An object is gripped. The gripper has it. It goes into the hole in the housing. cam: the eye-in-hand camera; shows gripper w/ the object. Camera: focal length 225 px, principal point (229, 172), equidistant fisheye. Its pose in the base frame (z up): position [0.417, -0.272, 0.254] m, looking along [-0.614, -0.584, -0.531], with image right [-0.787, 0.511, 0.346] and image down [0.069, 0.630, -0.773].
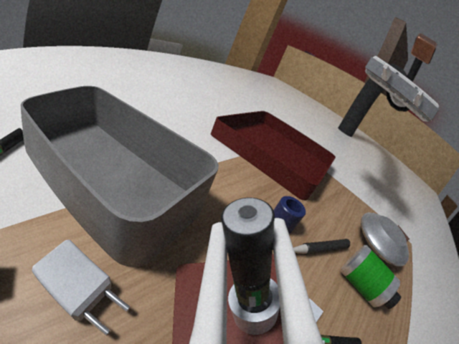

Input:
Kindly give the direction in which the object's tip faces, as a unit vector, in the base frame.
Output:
[-0.38, 0.23, -0.90]
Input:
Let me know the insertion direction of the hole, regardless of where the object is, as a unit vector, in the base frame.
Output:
[-0.39, 0.21, -0.90]
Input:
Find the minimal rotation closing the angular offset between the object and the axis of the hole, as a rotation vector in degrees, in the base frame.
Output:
[-1, 1, 0]
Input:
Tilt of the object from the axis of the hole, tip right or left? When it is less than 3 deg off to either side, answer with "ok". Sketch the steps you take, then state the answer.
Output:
Tip at (252, 292)
50 mm back along its center line: (247, 214)
If it were straight, that would be at (247, 217)
The difference has a component of 0.1 px right
At about 3.82 px/mm, that's 0.1 / 3.82 = 0.0 mm
Its tail end leans asin(0.0 / 50) = 0° that way
Final answer: ok
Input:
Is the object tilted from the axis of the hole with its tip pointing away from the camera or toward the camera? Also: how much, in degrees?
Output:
1 deg toward
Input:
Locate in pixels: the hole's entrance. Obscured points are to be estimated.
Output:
(255, 297)
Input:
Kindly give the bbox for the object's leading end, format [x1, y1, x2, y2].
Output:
[236, 278, 269, 307]
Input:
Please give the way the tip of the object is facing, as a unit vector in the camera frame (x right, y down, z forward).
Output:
[0.10, 0.81, 0.57]
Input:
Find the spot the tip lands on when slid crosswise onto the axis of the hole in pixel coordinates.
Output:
(254, 293)
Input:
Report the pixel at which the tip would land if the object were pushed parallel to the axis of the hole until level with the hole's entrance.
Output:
(252, 296)
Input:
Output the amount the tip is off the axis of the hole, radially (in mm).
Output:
1.2
